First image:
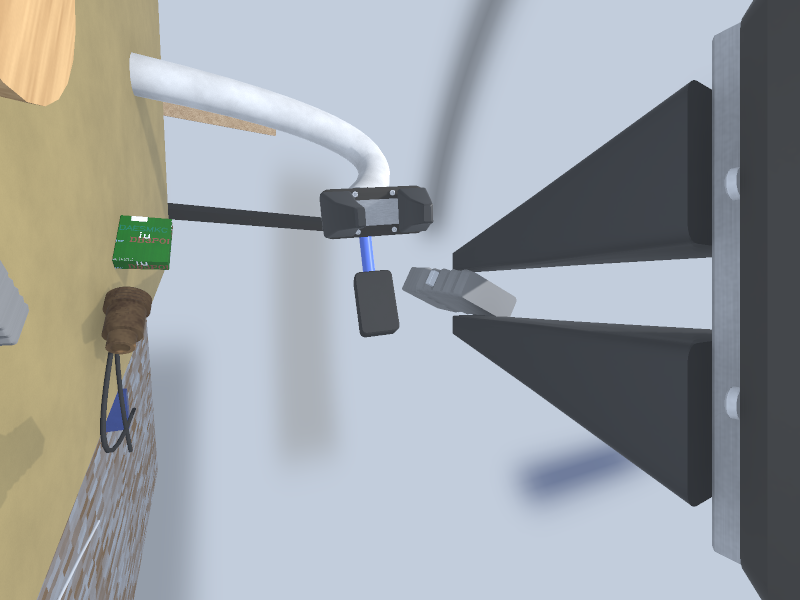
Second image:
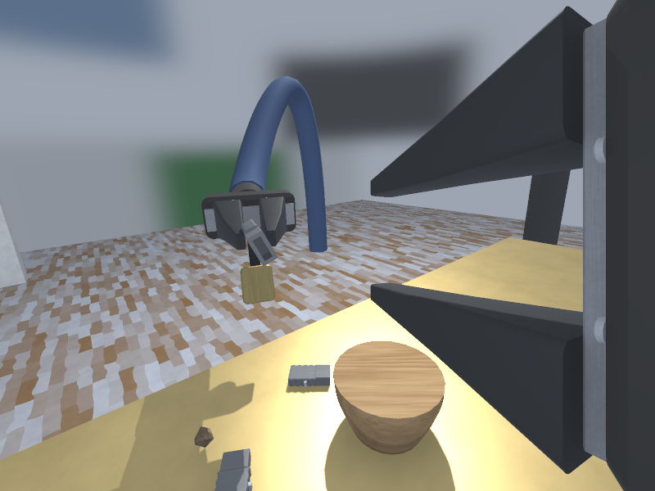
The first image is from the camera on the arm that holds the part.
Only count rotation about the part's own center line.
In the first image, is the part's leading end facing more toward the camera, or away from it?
Away

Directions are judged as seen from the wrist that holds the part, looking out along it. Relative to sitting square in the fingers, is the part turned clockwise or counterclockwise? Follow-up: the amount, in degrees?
25° clockwise

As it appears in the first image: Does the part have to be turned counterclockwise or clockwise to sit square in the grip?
Counterclockwise
